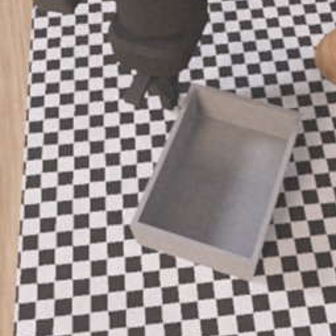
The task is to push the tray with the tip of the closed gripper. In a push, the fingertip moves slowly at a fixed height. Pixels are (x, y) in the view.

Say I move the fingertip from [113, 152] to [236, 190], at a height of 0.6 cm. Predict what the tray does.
It slides along with almost no turn.
